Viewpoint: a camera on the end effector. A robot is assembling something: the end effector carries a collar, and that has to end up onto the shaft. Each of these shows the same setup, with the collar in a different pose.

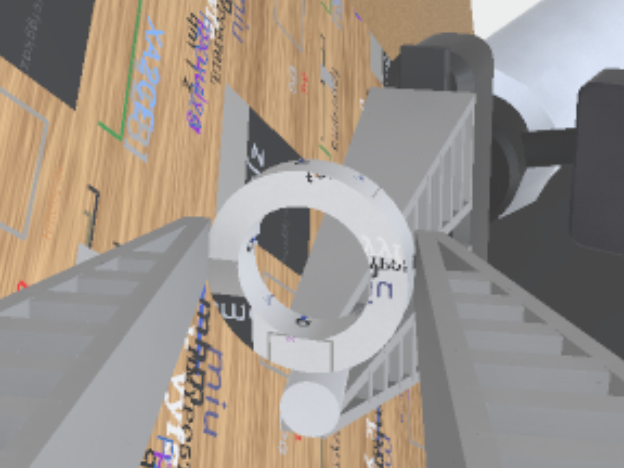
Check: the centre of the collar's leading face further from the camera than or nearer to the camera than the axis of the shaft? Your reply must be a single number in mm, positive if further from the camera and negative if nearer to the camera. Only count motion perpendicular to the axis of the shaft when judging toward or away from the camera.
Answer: -32.2
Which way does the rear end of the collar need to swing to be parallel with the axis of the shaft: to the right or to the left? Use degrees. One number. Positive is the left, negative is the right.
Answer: -8
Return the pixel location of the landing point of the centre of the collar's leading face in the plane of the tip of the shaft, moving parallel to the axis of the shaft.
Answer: (321, 245)
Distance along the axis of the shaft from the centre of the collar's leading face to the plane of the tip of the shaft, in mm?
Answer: 5.2 mm

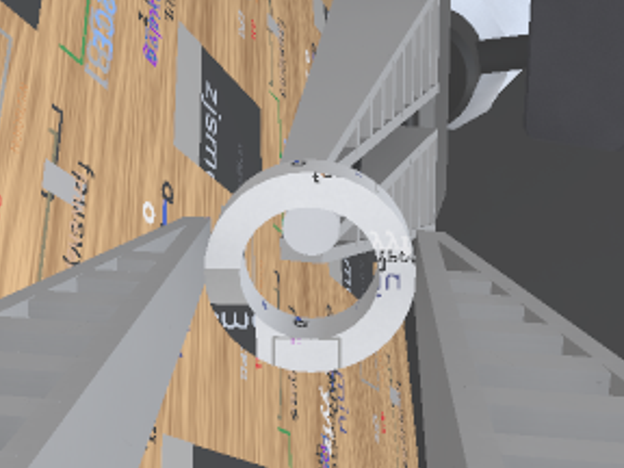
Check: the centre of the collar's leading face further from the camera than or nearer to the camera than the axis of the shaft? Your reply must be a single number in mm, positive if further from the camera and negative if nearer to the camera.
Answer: -3.2
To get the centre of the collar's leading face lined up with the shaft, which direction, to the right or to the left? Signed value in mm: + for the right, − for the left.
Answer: -1.0
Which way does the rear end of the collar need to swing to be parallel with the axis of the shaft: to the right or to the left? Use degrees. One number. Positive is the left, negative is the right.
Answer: 2
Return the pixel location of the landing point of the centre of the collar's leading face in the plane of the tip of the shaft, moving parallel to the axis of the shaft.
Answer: (318, 214)
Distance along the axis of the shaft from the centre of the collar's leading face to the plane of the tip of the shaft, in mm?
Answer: 21.6 mm

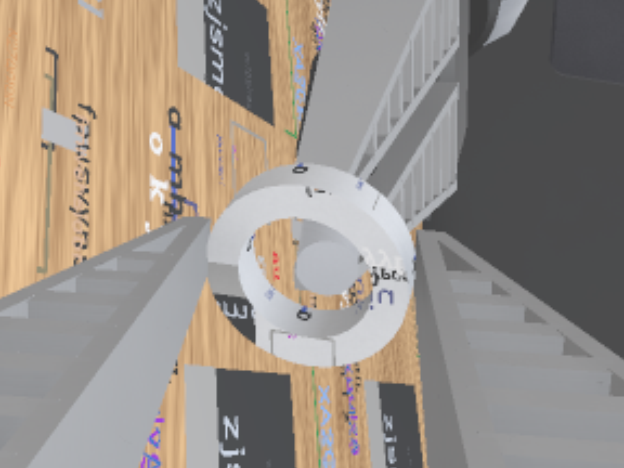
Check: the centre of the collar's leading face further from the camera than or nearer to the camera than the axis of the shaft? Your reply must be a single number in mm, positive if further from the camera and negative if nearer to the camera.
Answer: -5.2
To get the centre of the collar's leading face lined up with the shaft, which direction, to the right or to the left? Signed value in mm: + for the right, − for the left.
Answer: 2.1
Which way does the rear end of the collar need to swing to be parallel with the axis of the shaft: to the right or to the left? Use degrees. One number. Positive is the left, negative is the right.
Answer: -11
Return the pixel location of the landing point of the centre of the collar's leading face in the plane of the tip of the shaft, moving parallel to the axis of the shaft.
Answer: (317, 243)
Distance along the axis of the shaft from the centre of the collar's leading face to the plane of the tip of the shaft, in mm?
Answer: 3.5 mm

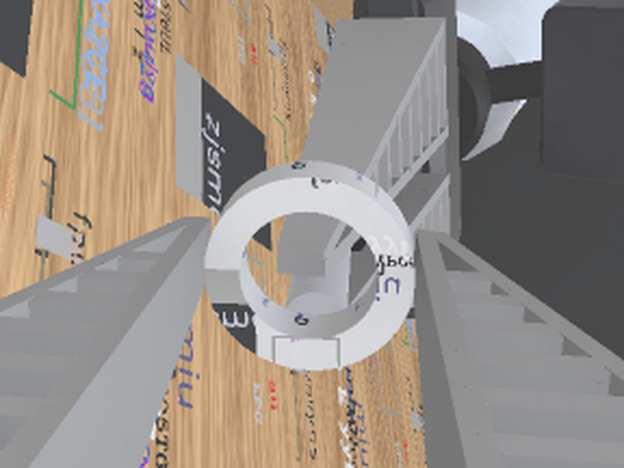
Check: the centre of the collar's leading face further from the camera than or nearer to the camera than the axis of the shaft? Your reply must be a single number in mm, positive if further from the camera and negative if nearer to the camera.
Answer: -13.3
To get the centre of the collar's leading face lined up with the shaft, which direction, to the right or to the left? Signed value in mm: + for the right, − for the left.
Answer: 2.2
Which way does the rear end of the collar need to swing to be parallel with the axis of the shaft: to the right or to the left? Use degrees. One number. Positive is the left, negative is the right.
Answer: 0
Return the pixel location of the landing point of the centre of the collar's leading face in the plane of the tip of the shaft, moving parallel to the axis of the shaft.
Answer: (312, 252)
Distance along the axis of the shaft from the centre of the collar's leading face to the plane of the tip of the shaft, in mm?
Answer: 1.3 mm

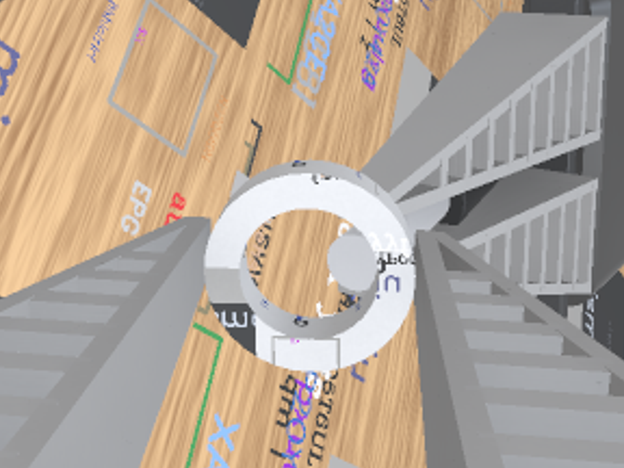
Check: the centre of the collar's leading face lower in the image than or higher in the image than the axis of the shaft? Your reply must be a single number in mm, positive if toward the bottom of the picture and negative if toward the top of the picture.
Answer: -7.8
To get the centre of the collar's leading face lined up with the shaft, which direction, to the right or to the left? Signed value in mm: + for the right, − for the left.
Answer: 0.4
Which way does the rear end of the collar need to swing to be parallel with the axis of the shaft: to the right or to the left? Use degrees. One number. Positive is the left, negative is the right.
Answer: 21
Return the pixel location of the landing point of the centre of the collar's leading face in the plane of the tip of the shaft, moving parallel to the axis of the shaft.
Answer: (352, 224)
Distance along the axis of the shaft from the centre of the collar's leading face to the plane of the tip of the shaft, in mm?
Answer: 19.0 mm

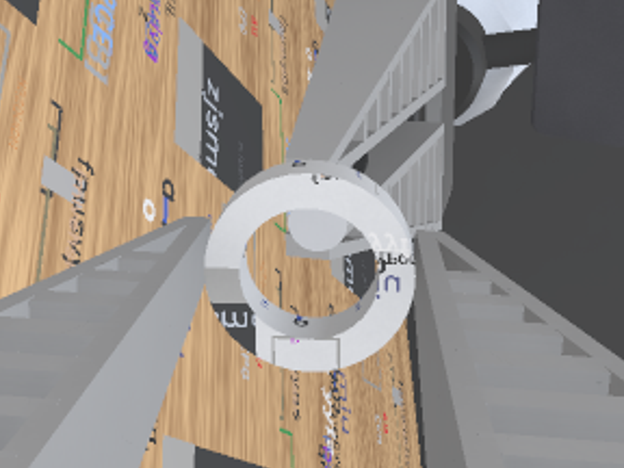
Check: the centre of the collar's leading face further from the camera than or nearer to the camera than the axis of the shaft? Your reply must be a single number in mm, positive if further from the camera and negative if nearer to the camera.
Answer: 0.0
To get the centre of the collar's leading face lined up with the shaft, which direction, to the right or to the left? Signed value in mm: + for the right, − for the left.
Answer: 0.0
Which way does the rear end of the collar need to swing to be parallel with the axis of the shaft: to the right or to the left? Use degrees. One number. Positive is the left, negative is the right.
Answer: 0
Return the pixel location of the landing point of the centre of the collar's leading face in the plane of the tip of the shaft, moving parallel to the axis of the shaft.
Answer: (317, 223)
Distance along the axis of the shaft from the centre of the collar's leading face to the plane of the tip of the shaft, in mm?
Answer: 16.4 mm
